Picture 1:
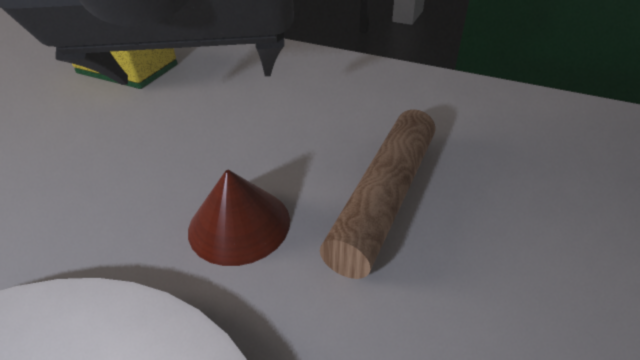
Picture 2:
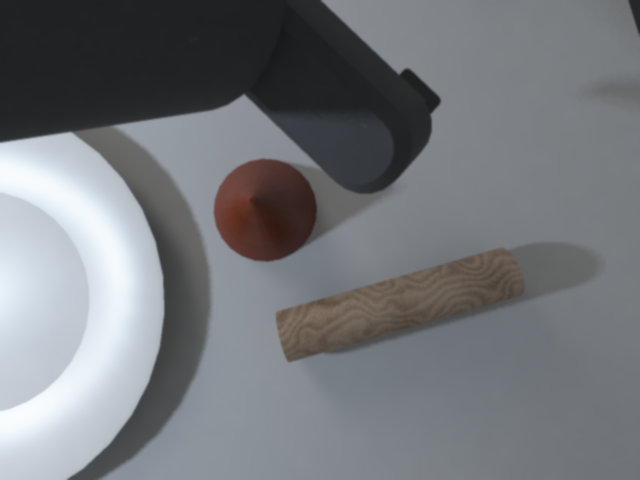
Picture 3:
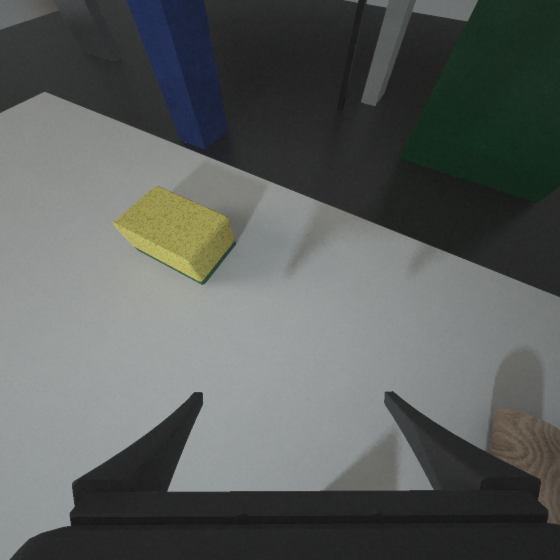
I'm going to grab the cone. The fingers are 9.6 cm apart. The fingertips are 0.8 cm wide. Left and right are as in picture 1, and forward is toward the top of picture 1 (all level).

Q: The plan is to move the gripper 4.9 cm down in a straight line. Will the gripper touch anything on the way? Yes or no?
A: No
